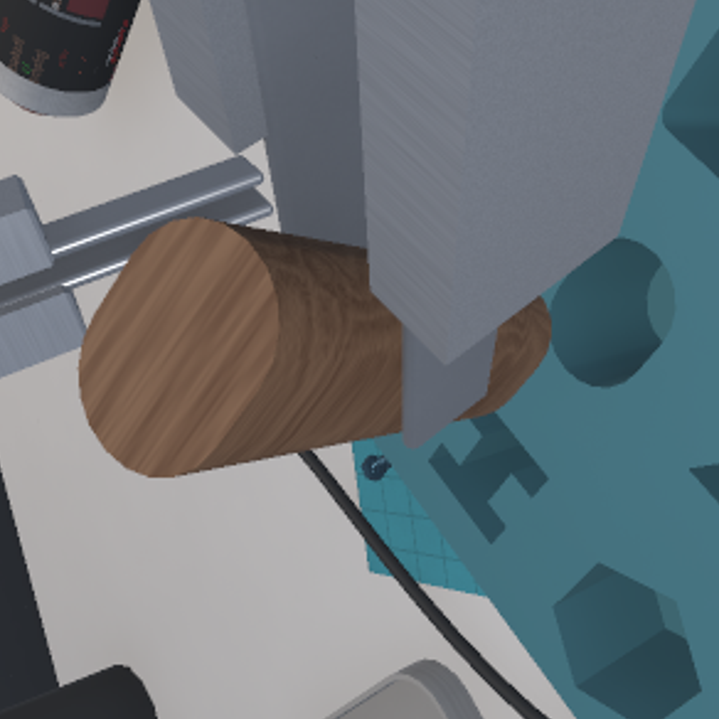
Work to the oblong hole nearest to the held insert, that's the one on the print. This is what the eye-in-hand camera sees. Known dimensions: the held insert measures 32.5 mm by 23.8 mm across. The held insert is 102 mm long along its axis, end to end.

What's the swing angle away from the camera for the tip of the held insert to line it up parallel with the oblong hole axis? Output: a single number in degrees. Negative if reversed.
-21
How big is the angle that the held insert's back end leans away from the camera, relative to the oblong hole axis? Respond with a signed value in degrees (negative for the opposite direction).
-21
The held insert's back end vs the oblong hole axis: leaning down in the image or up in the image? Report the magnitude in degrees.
Up, 4°
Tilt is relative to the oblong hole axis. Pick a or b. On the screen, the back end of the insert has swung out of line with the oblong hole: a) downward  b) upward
b
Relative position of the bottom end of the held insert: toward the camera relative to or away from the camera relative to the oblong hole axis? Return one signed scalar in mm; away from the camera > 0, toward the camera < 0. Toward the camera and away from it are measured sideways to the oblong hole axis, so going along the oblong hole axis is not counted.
8.1
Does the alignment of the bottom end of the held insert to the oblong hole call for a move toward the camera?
Yes
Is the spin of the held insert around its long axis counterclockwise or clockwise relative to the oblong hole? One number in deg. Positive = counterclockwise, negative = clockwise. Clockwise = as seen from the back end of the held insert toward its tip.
3
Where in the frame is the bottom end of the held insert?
(483, 345)
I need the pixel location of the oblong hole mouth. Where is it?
(608, 314)
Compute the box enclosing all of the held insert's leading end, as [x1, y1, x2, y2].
[420, 274, 551, 416]
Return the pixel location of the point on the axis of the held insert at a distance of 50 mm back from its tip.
(376, 347)
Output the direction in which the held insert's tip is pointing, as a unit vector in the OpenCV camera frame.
[0.45, -0.06, 0.89]
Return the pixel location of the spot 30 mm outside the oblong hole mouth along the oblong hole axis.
(526, 332)
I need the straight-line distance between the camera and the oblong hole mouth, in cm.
22.7 cm
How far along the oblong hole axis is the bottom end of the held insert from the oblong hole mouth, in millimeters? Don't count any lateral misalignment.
34.9 mm
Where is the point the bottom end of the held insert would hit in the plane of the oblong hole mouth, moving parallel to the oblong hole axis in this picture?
(580, 324)
